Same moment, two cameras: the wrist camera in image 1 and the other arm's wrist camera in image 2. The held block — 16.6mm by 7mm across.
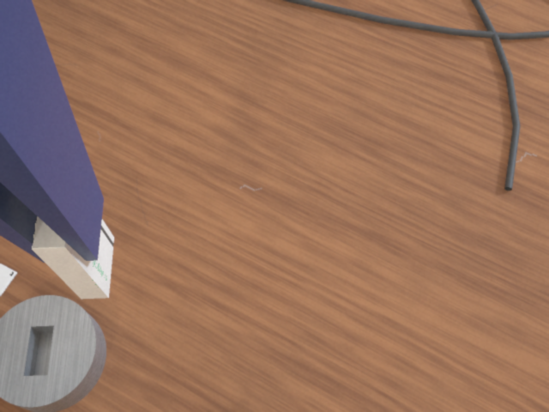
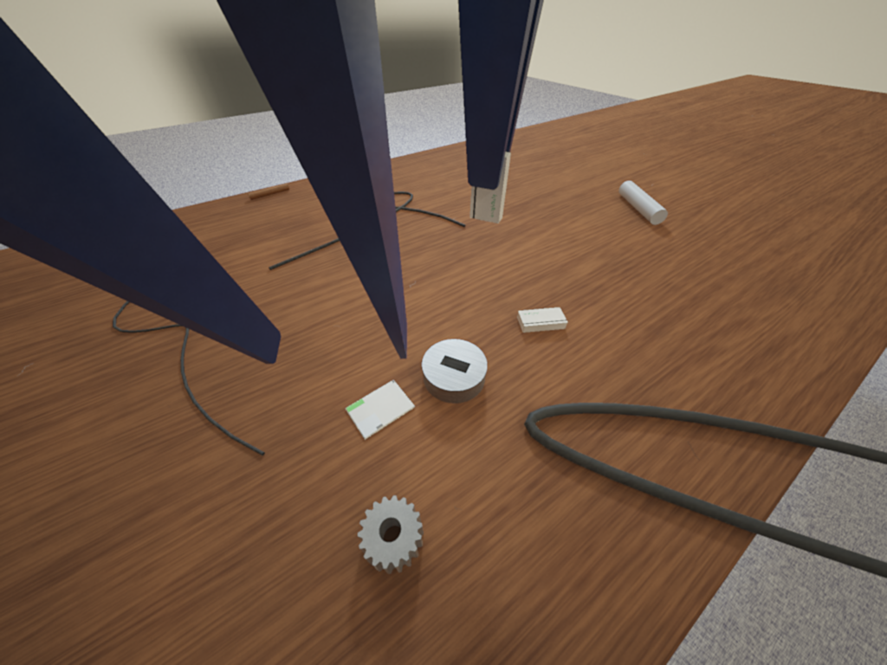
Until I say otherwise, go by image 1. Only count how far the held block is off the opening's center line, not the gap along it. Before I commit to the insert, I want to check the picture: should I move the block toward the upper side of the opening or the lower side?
Move it toward the lower side in the picture.
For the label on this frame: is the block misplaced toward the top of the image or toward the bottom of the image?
Top
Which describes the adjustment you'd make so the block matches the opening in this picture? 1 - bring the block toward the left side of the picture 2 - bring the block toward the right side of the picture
1
